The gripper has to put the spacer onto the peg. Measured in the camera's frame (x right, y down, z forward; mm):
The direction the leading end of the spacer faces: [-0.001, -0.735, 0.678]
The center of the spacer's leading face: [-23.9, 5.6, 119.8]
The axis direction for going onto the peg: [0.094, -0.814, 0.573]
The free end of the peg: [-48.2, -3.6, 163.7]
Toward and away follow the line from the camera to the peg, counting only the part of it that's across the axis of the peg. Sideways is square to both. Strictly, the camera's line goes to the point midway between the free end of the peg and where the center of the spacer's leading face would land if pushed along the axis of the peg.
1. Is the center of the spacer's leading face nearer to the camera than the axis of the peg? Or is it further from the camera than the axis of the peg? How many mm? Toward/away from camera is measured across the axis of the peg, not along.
38 mm nearer

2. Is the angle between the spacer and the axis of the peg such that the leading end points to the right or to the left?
Left

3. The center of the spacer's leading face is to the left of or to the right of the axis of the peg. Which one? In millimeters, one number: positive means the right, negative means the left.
+15

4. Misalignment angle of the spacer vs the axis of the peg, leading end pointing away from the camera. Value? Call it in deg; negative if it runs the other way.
+9
